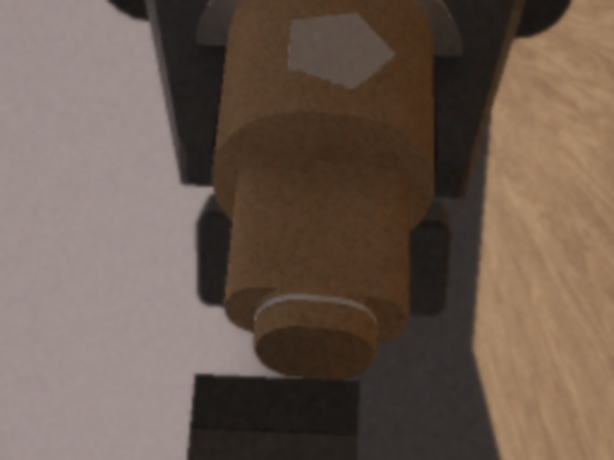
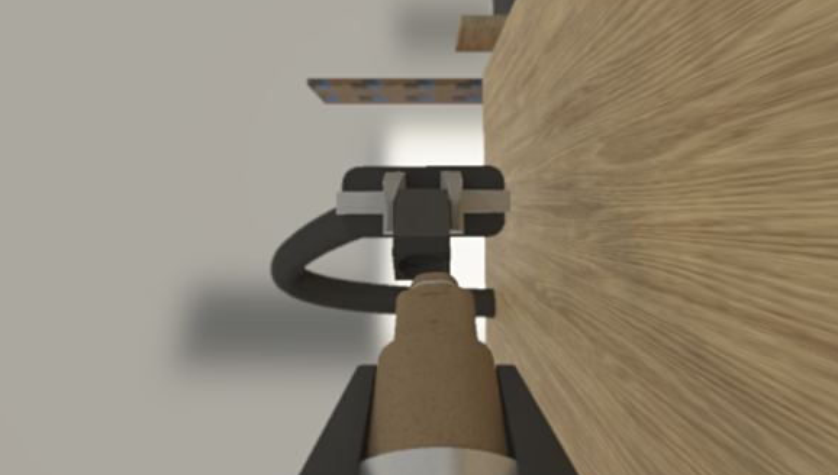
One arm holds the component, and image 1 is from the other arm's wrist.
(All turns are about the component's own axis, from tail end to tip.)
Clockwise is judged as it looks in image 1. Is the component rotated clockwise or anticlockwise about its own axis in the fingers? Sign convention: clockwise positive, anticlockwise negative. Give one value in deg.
+4

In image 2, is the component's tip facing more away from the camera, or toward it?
away
